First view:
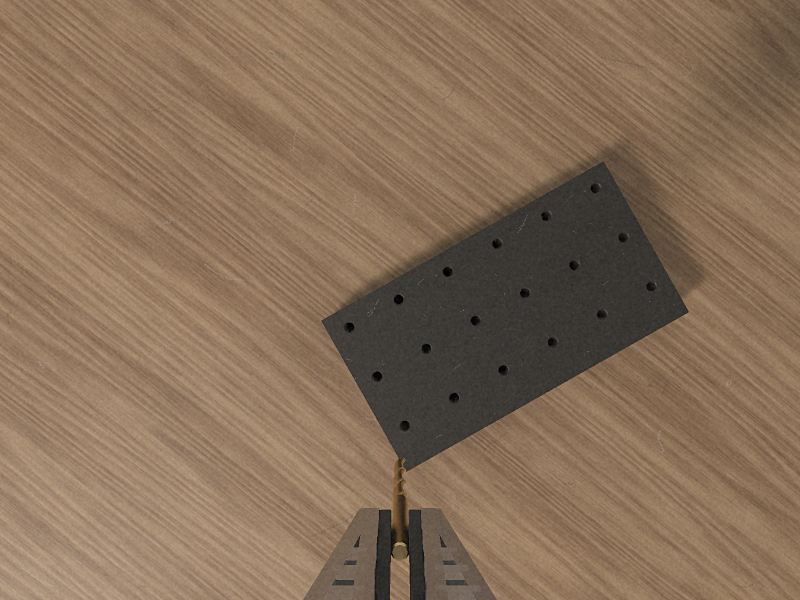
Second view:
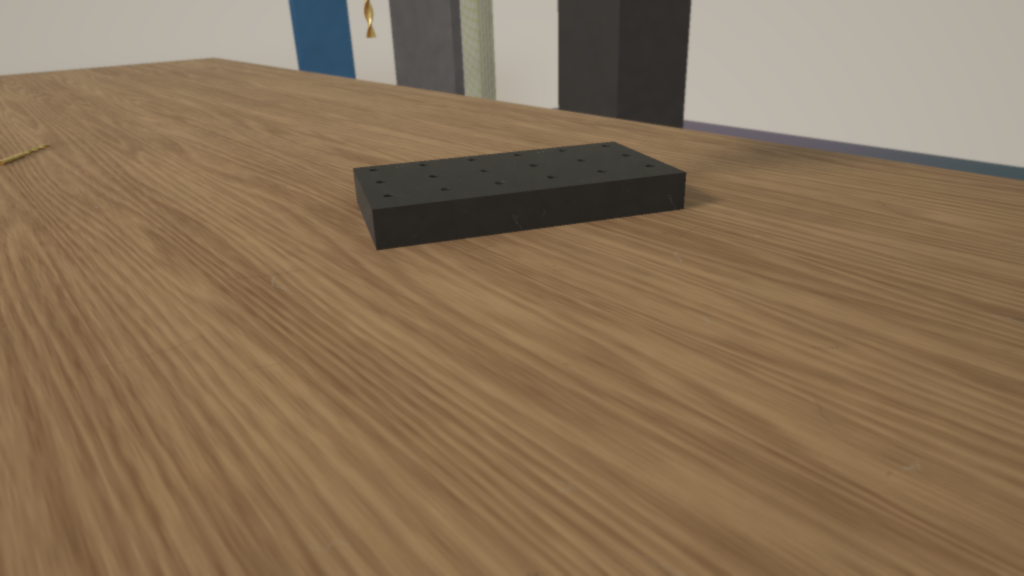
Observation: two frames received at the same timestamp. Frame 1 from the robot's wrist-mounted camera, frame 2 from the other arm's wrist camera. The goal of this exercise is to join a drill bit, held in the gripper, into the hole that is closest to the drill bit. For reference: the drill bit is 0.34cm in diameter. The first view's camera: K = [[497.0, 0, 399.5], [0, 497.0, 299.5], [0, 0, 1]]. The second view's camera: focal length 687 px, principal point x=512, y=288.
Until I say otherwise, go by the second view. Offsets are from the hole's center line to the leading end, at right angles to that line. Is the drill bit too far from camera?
Yes
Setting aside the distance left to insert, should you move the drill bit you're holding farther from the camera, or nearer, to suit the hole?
Nearer
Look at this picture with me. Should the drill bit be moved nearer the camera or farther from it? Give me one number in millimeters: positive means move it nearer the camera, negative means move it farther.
+4.9 mm
